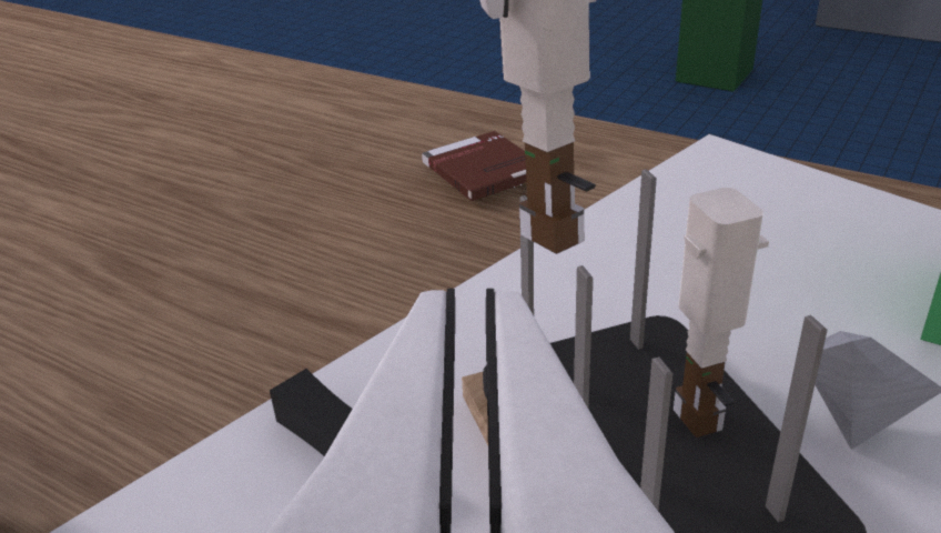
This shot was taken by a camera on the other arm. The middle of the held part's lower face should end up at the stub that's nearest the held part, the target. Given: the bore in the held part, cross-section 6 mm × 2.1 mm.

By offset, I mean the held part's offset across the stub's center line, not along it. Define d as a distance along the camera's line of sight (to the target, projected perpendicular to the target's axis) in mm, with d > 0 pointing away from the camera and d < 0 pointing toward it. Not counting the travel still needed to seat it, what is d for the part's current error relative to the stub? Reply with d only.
-2.9
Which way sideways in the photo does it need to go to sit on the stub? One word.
right
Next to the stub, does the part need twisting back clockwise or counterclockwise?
clockwise
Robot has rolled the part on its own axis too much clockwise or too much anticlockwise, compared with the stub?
anticlockwise
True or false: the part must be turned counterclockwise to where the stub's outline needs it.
False
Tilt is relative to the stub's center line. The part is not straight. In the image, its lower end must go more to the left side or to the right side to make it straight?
left
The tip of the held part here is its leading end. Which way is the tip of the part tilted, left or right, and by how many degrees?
Right, 2 degrees
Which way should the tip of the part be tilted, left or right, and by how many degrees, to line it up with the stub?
Left, 2 degrees
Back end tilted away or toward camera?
away
